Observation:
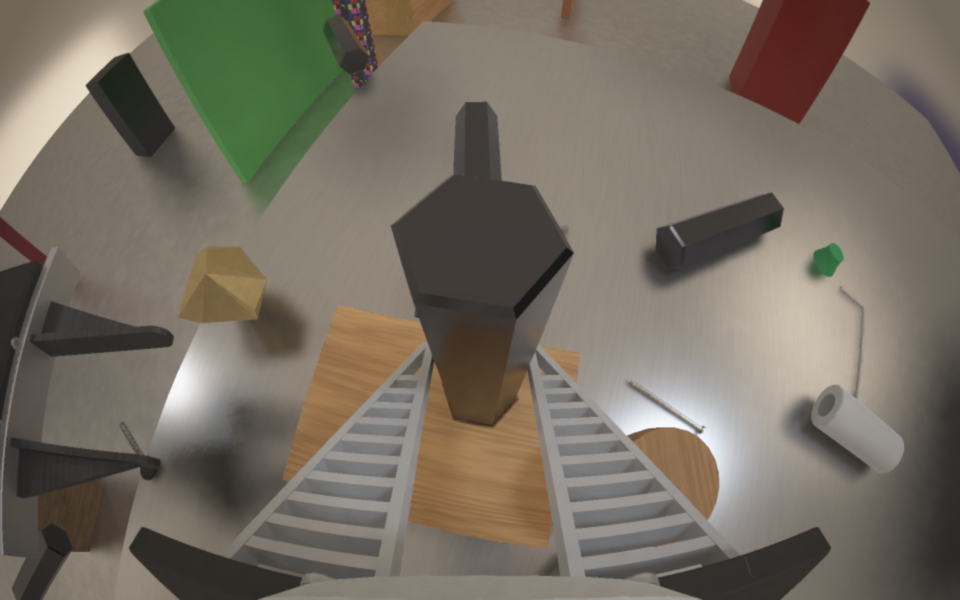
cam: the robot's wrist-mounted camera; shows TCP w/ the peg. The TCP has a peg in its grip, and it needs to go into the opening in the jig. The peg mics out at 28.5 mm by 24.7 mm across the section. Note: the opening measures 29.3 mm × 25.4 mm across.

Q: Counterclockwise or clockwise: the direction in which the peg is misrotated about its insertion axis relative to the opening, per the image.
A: counterclockwise

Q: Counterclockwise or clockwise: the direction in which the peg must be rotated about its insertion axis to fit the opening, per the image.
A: clockwise
